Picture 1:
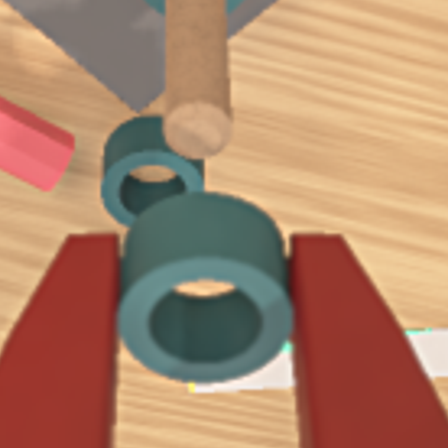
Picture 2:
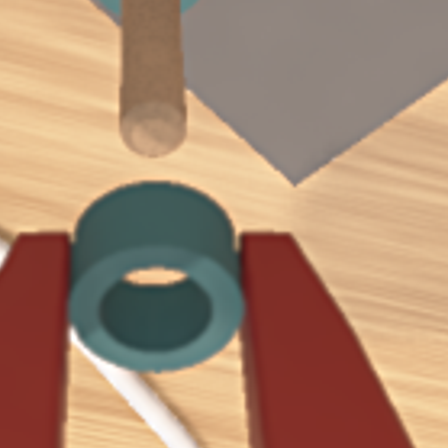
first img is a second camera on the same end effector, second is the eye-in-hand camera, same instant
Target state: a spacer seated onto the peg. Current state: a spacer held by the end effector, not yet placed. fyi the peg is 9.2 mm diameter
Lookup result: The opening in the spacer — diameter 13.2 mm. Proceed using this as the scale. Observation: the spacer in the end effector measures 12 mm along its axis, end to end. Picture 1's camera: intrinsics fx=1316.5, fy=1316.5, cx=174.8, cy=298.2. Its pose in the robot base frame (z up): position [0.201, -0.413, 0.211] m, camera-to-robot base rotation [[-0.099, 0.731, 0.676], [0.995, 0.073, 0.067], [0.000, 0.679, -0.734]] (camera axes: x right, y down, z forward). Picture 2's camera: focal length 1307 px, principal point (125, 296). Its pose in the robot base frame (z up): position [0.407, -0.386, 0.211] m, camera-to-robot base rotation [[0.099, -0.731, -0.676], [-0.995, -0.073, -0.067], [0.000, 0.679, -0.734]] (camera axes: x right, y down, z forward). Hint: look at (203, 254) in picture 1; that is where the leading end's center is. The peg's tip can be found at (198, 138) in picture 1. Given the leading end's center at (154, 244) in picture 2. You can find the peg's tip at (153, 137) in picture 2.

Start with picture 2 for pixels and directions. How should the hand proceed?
It's lined up and straight, so slide it straight on.
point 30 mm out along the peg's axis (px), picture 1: (201, 289)
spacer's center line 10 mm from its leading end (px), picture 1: (205, 311)
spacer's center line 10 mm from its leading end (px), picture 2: (155, 300)
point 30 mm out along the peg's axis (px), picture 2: (157, 287)
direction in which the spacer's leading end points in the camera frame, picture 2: [0.00, -0.68, 0.73]
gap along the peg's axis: 23 mm
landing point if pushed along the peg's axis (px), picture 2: (151, 132)
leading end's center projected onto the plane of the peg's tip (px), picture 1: (200, 142)
